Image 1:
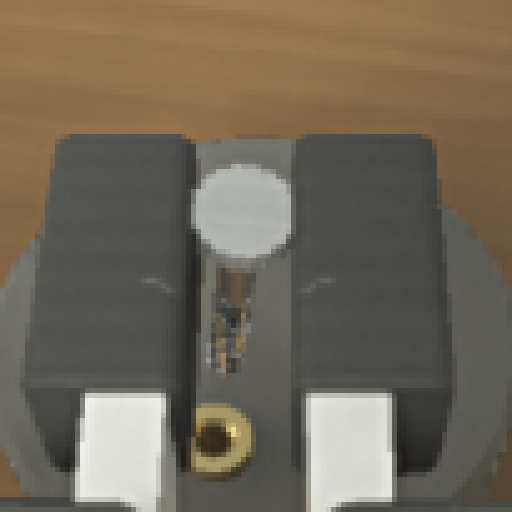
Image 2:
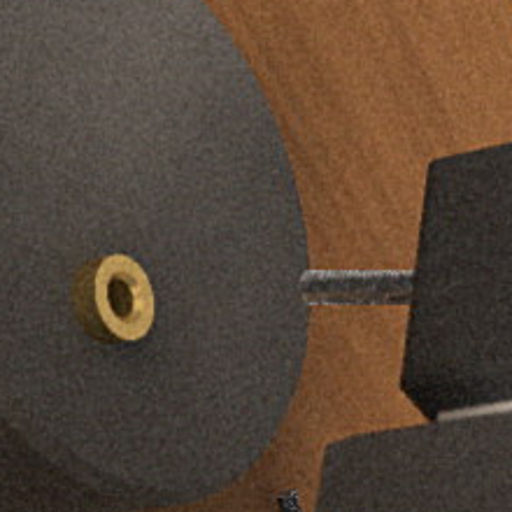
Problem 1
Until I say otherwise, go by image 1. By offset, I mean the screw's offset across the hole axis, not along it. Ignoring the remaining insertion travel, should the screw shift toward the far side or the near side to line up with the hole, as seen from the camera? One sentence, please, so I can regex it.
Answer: It should shift toward the far side.
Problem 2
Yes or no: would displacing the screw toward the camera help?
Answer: No
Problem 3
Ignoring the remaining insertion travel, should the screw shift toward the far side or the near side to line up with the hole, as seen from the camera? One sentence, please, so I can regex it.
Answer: It should shift toward the far side.
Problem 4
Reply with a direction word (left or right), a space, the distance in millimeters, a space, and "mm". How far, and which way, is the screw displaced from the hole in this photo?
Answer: right 2 mm
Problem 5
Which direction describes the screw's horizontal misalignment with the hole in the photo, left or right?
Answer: Right
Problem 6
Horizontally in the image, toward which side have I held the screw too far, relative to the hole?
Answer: The right.
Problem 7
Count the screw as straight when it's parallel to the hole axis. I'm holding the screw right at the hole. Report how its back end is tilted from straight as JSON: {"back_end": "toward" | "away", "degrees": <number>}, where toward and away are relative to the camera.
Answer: {"back_end": "toward", "degrees": 9}
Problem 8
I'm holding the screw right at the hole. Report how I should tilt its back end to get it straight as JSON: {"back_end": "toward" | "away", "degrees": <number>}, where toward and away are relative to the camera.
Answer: {"back_end": "away", "degrees": 9}
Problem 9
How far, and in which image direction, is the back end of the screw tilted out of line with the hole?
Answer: 4° to the right
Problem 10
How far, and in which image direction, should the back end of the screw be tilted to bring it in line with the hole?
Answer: 4° to the left
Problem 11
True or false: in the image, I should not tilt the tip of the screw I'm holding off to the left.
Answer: True
